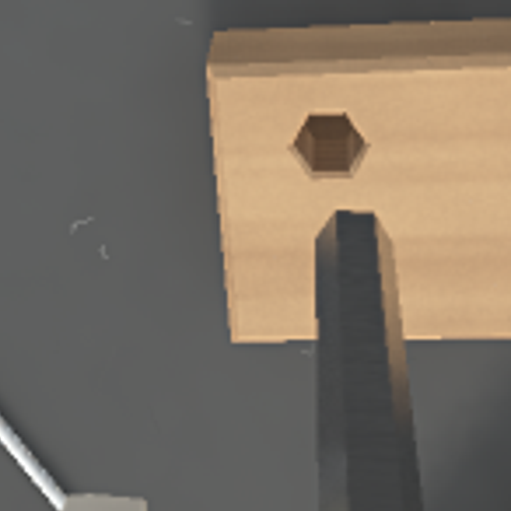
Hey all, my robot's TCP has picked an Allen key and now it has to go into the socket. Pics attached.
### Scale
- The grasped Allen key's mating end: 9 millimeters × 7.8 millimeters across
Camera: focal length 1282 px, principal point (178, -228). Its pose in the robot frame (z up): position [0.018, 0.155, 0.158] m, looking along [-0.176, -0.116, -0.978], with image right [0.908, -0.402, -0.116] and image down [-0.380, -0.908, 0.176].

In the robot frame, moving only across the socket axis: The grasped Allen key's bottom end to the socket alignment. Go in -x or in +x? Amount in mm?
-x, 2.5 mm
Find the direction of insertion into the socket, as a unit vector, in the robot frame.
[0.00, 0.00, -1.00]
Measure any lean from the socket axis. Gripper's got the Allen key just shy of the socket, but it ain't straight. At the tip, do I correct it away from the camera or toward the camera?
Away
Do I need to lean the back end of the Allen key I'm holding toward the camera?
Yes.
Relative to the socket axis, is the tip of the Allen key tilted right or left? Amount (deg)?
Left, 1 degree
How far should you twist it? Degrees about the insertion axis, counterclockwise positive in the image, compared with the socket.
+6
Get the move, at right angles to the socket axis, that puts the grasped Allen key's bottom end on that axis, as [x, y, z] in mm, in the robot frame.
[-2.5, 1.5, 0.0]
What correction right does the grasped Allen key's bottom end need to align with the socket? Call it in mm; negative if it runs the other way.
-2.9
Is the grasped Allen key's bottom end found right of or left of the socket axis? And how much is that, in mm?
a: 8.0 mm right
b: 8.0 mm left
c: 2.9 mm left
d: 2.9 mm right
d
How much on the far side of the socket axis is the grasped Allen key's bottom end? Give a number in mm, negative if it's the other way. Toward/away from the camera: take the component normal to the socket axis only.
+0.5
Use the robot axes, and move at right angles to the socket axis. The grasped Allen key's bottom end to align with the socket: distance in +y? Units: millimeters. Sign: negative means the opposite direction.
+1.5
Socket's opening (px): (328, 145)
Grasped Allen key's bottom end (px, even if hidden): (353, 238)
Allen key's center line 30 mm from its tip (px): (365, 420)
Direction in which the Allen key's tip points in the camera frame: [0.10, -0.22, 0.97]
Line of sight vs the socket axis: 26 degrees
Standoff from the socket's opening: 22.7 mm
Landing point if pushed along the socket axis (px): (350, 148)
